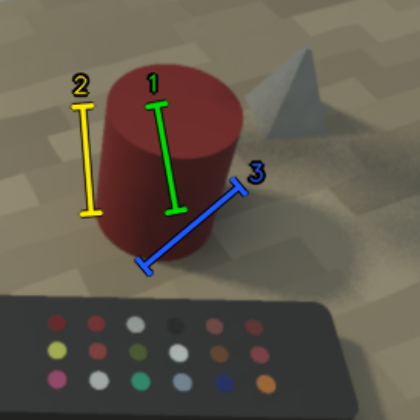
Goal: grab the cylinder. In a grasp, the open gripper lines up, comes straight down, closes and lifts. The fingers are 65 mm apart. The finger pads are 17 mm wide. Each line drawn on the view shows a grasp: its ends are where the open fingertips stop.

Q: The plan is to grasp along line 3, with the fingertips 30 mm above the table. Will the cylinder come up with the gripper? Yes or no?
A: No
